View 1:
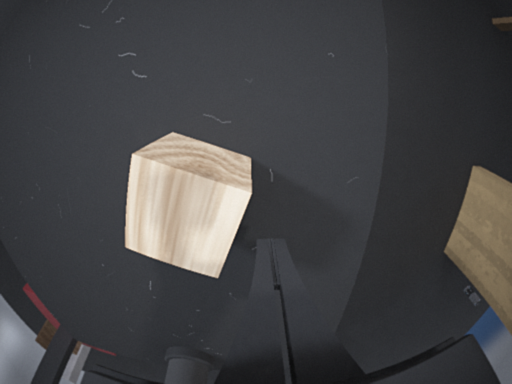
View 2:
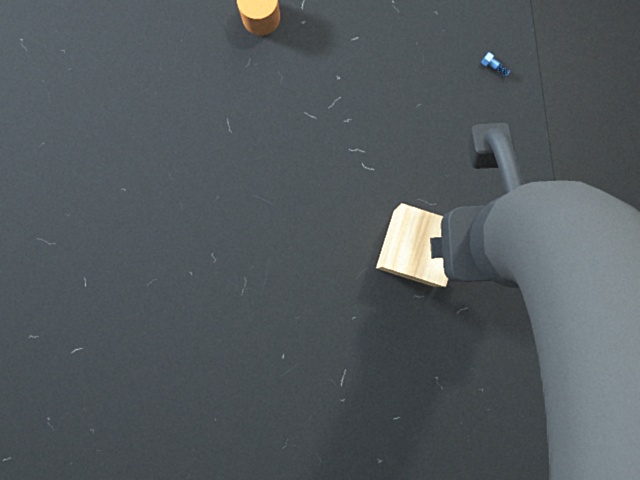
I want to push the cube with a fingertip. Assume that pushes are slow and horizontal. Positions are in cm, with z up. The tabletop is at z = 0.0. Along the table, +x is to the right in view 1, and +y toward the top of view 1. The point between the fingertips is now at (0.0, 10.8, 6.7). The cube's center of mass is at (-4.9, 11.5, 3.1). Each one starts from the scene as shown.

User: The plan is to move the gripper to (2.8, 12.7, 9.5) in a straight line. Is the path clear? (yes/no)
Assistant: yes

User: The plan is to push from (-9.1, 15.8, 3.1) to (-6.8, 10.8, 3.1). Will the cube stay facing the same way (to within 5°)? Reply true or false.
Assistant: false

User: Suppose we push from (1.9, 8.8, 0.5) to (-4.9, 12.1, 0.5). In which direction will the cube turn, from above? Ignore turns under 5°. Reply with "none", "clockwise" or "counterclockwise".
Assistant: counterclockwise

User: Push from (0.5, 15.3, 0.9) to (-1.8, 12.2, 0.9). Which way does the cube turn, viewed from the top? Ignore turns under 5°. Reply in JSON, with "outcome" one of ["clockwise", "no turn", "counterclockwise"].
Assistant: {"outcome": "clockwise"}

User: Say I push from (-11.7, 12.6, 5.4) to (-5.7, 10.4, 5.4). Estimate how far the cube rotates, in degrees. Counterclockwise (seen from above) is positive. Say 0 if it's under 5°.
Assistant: 26

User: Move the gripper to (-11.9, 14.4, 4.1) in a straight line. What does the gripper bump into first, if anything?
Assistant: The cube
